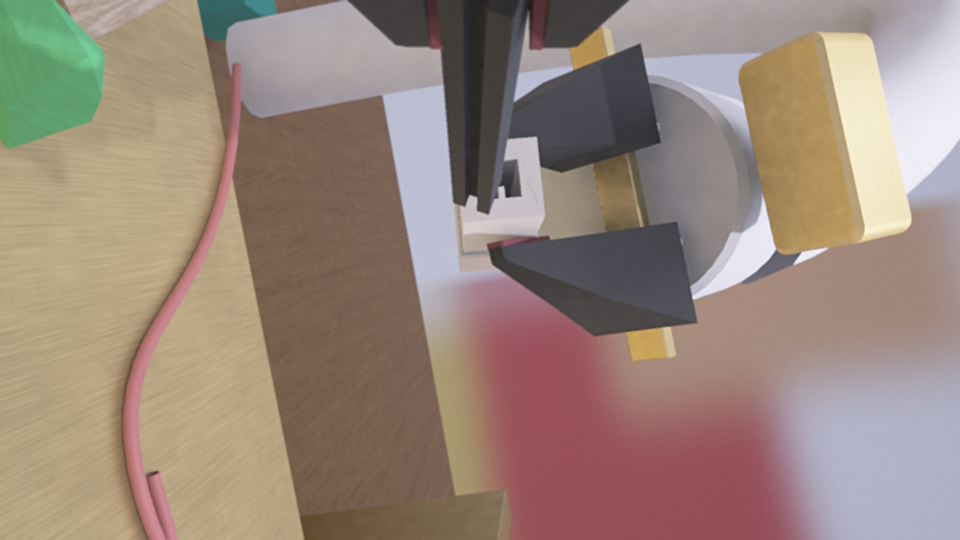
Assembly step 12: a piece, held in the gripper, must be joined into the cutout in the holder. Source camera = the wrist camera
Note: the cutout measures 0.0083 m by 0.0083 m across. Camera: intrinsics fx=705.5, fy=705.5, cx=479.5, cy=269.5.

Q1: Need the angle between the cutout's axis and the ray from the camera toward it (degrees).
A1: 16.7

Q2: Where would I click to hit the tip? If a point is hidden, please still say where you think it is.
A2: x=476, y=191

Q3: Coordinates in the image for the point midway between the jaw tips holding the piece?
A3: x=486, y=33

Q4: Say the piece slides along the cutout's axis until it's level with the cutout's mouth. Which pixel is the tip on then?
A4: x=476, y=207

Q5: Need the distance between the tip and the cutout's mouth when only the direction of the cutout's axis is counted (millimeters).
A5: 11.9

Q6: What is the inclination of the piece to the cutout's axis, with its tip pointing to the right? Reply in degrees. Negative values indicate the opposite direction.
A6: 0.0

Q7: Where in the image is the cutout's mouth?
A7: x=500, y=179

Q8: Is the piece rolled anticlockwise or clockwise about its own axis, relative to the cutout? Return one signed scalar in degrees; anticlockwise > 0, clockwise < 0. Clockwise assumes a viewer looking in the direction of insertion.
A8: -23.9

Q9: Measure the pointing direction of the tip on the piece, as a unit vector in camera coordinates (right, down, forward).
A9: [-0.02, 0.16, 0.99]

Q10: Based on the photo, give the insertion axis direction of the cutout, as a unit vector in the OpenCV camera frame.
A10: [-0.02, 0.16, 0.99]

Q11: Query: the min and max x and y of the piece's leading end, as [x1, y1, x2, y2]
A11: [453, 169, 500, 213]

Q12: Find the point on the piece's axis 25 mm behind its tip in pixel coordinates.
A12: x=479, y=149

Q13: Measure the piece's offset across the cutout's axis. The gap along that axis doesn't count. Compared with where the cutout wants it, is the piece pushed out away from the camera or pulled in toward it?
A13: Pulled in

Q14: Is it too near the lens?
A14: Yes

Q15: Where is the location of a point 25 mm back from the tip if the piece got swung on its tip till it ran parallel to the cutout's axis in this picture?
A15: x=479, y=149
